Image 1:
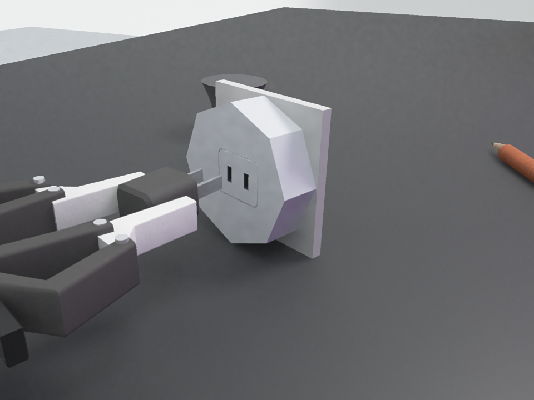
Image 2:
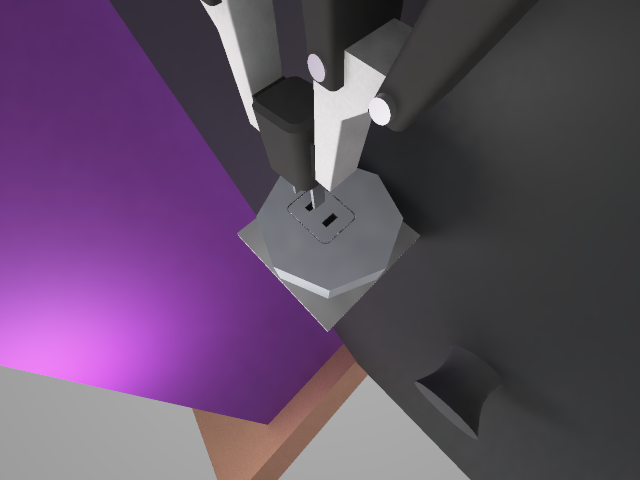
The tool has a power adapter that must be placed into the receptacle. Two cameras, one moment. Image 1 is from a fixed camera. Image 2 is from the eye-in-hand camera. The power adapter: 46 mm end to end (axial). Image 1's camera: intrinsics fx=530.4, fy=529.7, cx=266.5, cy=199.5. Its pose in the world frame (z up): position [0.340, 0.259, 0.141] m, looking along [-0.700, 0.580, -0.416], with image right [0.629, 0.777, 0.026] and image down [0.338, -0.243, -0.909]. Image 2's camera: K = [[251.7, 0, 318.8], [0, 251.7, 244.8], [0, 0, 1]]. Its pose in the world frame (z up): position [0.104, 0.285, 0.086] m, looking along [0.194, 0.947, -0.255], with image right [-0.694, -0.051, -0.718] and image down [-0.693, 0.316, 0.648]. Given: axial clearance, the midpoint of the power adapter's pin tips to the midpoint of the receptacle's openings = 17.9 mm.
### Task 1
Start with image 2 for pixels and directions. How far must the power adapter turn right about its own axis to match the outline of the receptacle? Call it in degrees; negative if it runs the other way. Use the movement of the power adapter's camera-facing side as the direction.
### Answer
0
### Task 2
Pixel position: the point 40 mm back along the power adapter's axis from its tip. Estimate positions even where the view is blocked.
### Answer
(297, 116)
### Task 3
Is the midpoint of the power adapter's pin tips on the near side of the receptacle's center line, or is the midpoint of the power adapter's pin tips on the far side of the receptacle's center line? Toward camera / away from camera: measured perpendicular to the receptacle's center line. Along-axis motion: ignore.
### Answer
near side
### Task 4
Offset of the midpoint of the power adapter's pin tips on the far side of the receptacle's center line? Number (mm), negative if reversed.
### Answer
-2
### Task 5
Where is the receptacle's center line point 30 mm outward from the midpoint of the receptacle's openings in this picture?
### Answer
(321, 176)
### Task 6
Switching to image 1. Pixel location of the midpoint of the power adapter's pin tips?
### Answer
(211, 177)
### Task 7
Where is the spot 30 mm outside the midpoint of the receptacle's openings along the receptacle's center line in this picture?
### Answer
(188, 193)
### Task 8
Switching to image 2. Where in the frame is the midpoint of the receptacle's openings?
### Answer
(321, 212)
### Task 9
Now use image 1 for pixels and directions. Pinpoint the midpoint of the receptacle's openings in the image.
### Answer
(237, 177)
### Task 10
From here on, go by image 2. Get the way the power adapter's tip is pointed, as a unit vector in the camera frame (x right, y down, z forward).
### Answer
[0.06, 0.47, 0.88]
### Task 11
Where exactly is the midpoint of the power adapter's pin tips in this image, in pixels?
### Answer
(309, 197)
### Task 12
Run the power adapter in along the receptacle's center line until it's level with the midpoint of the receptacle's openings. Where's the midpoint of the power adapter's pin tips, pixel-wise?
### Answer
(310, 215)
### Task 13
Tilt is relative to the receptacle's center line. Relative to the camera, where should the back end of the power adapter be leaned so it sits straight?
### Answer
Toward the camera
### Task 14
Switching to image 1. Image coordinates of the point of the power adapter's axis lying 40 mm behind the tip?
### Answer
(144, 207)
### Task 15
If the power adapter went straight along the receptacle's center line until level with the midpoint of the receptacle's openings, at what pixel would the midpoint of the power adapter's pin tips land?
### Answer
(240, 169)
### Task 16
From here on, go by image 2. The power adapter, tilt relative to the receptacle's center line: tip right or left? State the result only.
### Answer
right
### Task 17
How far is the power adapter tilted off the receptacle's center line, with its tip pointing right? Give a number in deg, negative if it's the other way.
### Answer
3
